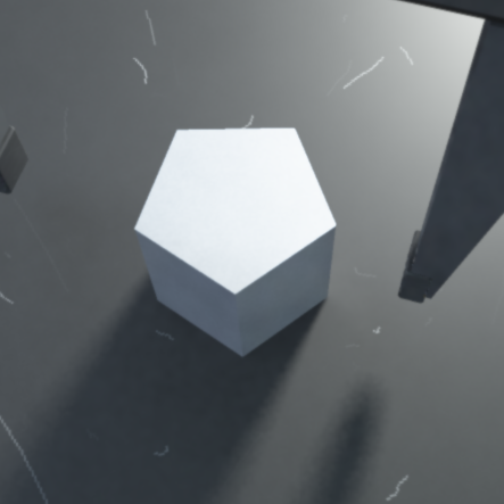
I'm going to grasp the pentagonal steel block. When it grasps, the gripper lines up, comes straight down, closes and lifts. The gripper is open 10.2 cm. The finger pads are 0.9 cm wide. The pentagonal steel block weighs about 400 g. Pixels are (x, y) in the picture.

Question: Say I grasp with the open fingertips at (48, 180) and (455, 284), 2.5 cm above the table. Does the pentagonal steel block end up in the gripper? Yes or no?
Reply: Yes
